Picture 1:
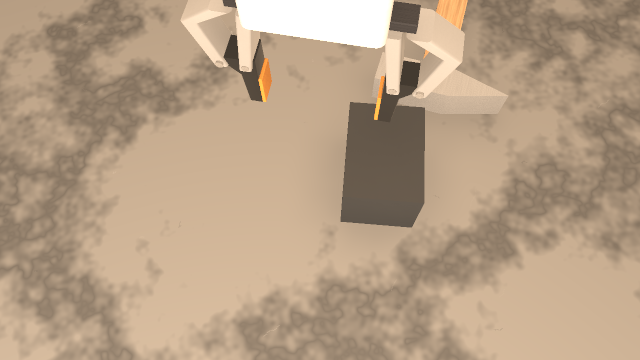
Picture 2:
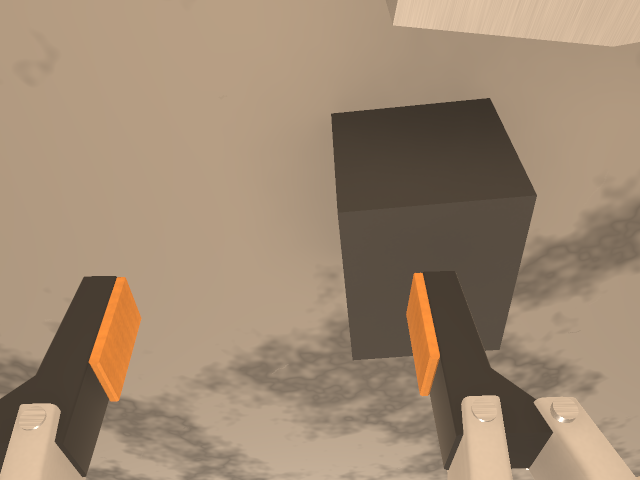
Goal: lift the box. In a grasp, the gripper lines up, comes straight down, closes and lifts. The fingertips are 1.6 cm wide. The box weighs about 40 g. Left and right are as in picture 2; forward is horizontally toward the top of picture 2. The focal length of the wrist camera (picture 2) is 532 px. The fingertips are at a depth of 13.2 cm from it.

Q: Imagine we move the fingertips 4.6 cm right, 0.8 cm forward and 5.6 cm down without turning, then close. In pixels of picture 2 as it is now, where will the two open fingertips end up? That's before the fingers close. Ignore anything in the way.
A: (316, 138) and (532, 136)

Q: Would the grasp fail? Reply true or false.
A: false
